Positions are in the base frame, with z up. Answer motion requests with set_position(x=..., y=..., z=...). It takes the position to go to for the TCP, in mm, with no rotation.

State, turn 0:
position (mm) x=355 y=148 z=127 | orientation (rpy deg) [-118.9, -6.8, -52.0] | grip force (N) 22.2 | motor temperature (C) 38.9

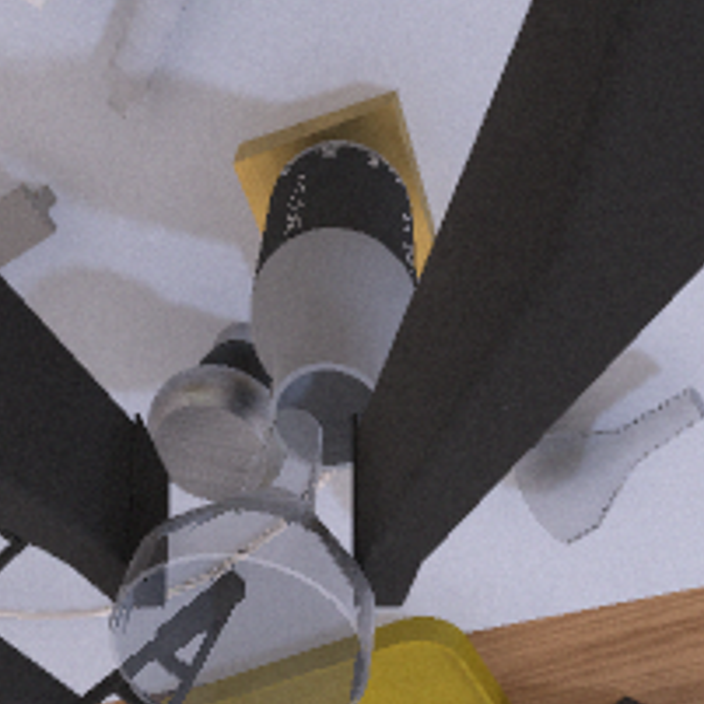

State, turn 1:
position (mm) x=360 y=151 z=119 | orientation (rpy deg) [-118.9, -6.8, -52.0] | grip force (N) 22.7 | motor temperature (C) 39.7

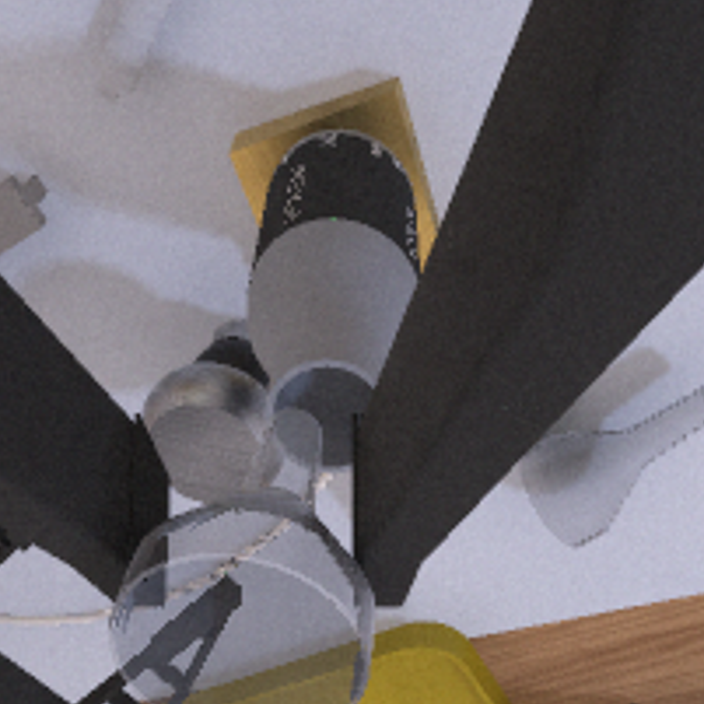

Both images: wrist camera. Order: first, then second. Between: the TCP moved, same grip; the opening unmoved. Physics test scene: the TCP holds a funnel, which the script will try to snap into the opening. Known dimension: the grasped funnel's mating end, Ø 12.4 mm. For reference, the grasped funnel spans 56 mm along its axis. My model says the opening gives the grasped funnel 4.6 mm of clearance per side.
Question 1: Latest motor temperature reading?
39.7 C
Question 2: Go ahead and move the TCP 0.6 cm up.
set_position(x=360, y=151, z=125)
